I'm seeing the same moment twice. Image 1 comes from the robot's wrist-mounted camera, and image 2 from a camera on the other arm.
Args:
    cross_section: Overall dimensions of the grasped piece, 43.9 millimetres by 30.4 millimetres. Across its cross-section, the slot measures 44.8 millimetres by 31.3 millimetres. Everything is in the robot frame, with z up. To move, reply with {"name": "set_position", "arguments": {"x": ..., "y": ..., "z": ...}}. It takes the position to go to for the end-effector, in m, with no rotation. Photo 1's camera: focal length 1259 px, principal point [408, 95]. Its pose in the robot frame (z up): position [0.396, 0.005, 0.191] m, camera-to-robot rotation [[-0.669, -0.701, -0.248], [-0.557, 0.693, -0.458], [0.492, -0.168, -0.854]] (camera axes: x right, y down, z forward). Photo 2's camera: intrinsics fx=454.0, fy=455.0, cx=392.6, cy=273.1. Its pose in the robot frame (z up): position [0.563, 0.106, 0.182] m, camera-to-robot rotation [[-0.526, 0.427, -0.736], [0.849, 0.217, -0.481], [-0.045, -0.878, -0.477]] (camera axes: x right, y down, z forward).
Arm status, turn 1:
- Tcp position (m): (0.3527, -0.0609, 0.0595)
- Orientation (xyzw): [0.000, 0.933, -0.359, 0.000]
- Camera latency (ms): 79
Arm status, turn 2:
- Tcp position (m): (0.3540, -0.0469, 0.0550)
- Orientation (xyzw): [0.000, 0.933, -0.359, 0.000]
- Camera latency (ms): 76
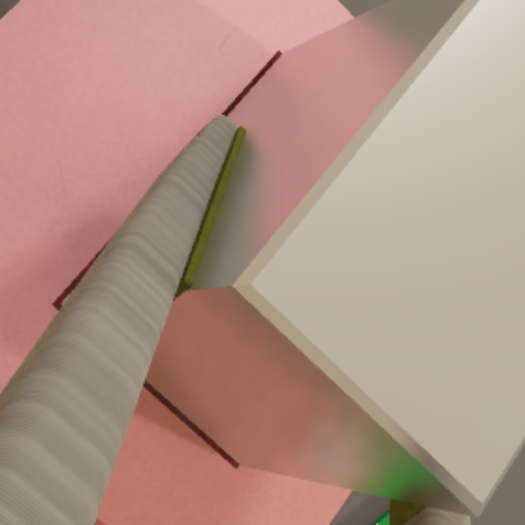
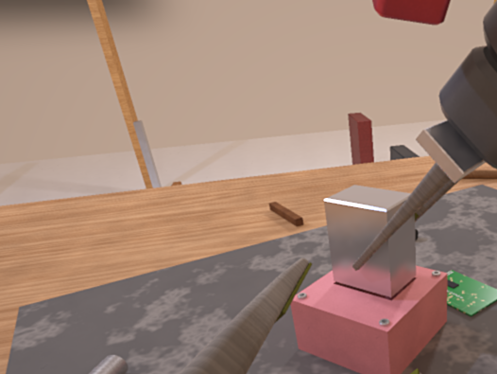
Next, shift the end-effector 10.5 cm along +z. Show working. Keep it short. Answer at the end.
Now at (0.3540, -0.0469, 0.0550)
Move by (0.0000, 0.0000, 0.1050)
x: 0.3540 + 0.0000 = 0.3540
y: -0.0469 + 0.0000 = -0.0469
z: 0.0550 + 0.1050 = 0.1600
=> {"name": "set_position", "arguments": {"x": 0.3540, "y": -0.0469, "z": 0.1600}}
